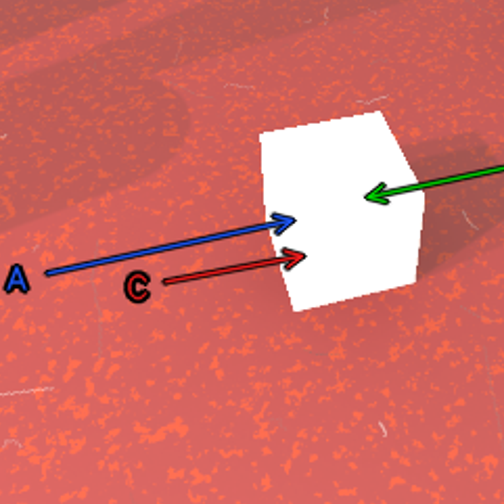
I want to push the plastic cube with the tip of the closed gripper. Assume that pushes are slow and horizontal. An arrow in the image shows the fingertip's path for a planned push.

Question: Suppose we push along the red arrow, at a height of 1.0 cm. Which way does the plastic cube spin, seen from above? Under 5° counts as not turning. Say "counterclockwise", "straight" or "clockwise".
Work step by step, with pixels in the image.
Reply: The push goes from (165, 281) to (302, 256).
In the image, it goes mostly right.
The center of mass is at (338, 209). Projected to the push's height, it's at (338, 217).
The push's line passes below the center of mass.
Pushing right, below the center of mass, turns it counterclockwise.
Answer: counterclockwise
